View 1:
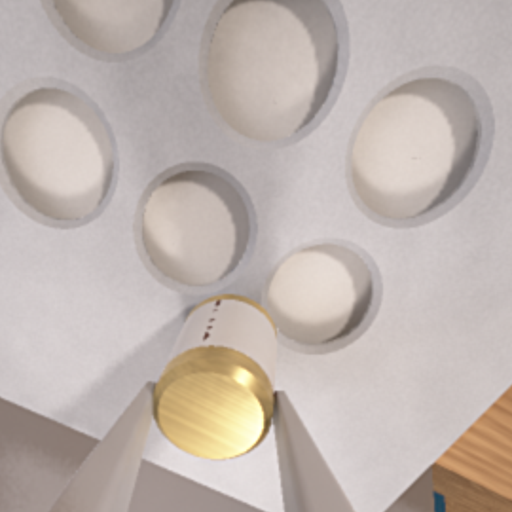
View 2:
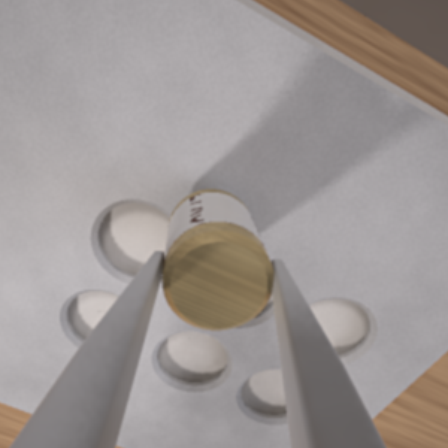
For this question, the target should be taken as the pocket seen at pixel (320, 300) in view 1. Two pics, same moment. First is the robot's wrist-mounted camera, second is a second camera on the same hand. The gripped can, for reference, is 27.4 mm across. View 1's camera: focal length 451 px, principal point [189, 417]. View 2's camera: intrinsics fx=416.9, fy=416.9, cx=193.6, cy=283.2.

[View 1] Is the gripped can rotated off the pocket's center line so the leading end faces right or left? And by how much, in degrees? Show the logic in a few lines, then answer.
Leading end at [229, 336]
30 mm back along its center line: [216, 391]
If it were straight, that would be at [229, 383]
The difference has a component of 14.6 px left
At about 4.16 px/mm, that's 14.6 / 4.16 = 3.5 mm
Its rear end leans asin(3.5 / 30) = 7° that way, so its leading end points right
Answer: 7 degrees right
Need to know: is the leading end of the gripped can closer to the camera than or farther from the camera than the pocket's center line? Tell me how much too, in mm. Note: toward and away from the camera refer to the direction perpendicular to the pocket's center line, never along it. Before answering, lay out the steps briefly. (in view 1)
View 1: leading end at [229, 336], pocket at [320, 300]
View 2: leading end at [210, 228], pocket at [138, 245]
Let g be the gap along the axis, d the offset away from view 1's camera, and s the offset to the right in view 1
s ≈ -27.5 mm
In view 1 it looks -4.2 mm out along the axis: 0.34 g + 0.9 d + 0.27 s = -4.2
In view 2 it looks -14.5 mm out along the axis: 0.48 g - 0.64 d + 0.6 s = -14.5
Solving: g = 5.9 mm, d = 1.3 mm
Answer: 1.3 mm farther
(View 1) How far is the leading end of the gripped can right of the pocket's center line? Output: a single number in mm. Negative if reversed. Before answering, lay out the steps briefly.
Leading end at [229, 336], pocket at [320, 300]
Gap along the axis ≈ 5.7 mm
Pushed straight in, it lands at [230, 329]
Its miss has a component of 95.1 px left
Scale that way ≈ 3.46 px/mm
Offset = 95.1 / 3.46 = 27.5 mm
Answer: -27.5
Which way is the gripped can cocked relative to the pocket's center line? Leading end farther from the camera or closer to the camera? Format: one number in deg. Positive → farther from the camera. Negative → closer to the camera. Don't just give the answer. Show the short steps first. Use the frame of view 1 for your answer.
Leading end at [229, 336]
30 mm back along its center line: [216, 391]
If it were straight, that would be at [229, 383]
The difference has a component of 4.8 px farther from the camera
At about 3.76 px/mm, that's 4.8 / 3.76 = 1.3 mm
Its rear end leans asin(1.3 / 30) = 2° that way, so its leading end points closer to the camera
Answer: -2
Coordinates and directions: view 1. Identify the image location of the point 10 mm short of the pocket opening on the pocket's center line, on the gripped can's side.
[326, 311]
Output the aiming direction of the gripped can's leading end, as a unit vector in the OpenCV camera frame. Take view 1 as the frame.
[0.18, -0.58, 0.80]
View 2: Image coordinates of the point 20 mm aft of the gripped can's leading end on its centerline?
[213, 252]
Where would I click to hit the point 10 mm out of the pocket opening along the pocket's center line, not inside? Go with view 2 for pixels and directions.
[132, 258]
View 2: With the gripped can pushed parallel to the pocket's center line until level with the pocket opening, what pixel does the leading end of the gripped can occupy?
[210, 222]
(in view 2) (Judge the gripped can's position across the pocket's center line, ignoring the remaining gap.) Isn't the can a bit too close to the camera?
Yes
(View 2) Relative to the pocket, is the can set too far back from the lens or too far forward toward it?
Too far forward toward the lens, 16.6 mm.
